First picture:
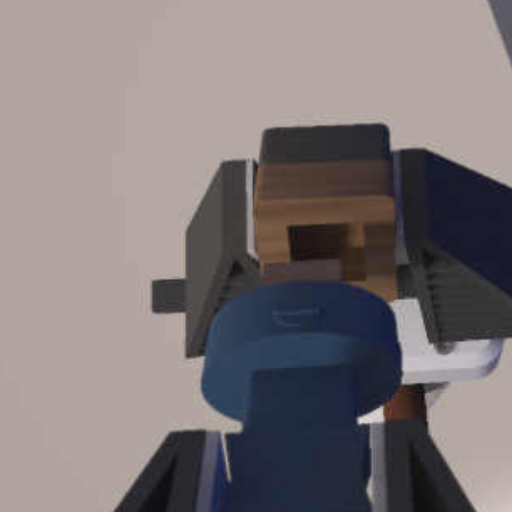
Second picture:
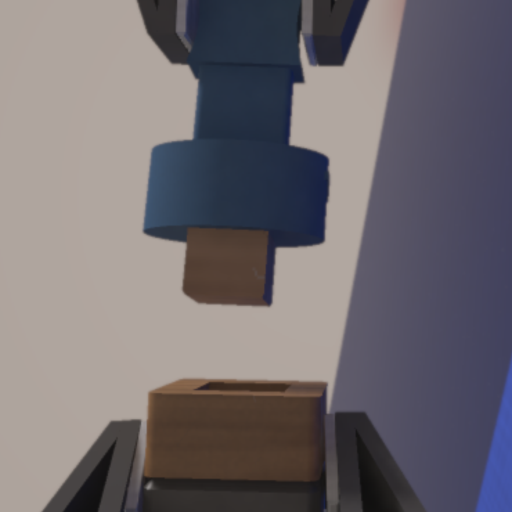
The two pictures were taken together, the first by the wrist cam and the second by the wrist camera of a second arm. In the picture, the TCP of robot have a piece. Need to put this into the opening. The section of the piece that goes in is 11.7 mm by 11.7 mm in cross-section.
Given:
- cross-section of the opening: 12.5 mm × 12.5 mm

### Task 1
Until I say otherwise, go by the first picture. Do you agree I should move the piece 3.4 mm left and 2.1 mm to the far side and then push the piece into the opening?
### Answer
Not yet. That move goes the wrong way. Tilt the piece's tail end 7 deg to the far side, pivoting on its tip. Move the piece 3.4 mm right and 2.1 mm to the far side. Then push it straight in.

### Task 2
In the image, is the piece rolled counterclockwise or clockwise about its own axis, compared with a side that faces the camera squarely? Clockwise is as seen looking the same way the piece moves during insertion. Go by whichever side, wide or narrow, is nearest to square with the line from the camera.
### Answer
Counterclockwise

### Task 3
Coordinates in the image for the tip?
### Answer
[304, 291]

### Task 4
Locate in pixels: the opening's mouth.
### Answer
[327, 253]

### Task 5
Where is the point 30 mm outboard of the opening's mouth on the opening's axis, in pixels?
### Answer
[324, 384]

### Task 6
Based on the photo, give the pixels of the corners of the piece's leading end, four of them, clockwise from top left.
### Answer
[266, 263], [338, 258], [342, 318], [272, 322]

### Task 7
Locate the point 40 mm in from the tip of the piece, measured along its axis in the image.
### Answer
[299, 473]

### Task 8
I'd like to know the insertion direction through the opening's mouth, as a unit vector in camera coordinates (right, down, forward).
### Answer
[-0.06, -0.56, 0.83]

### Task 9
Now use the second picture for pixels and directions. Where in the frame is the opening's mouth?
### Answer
[245, 386]

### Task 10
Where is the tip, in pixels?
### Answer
[228, 300]

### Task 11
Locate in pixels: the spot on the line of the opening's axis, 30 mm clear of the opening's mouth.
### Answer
[252, 179]

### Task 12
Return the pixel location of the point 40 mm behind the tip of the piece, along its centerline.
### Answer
[249, 50]

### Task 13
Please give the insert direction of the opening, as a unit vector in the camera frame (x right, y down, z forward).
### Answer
[-0.02, 0.99, -0.13]

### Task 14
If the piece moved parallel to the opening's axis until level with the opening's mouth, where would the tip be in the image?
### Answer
[225, 384]

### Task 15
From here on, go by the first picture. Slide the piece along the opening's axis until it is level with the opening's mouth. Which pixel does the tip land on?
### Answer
[307, 243]

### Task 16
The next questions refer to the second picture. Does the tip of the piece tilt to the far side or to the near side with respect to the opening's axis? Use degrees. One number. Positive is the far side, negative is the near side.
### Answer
-7

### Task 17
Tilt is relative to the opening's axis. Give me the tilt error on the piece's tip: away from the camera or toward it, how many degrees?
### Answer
Toward the camera, 7°

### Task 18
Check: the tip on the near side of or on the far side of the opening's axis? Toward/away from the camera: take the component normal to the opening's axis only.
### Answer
Far side

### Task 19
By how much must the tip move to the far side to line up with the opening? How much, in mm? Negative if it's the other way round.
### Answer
-2.8
